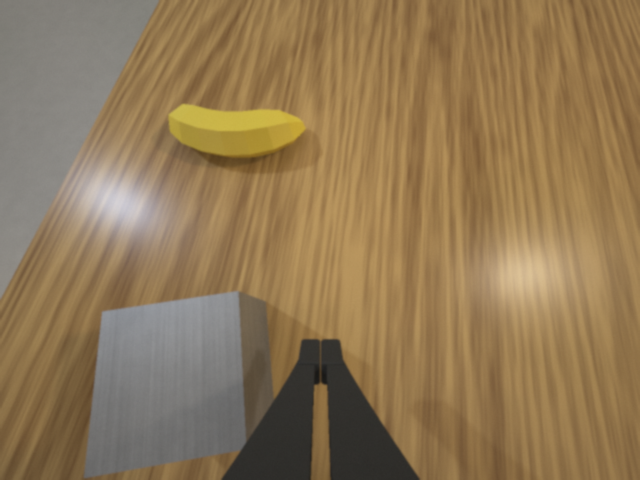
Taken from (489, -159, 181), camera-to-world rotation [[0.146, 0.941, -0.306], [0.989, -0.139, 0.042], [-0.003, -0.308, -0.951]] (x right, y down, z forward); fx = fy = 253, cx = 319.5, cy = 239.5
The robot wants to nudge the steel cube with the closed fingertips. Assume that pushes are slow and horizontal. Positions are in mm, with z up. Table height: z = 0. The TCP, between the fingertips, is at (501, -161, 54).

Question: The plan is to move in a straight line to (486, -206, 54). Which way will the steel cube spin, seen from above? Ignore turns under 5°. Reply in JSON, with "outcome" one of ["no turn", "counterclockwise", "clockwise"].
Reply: {"outcome": "counterclockwise"}

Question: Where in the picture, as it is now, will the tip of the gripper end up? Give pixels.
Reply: (222, 329)
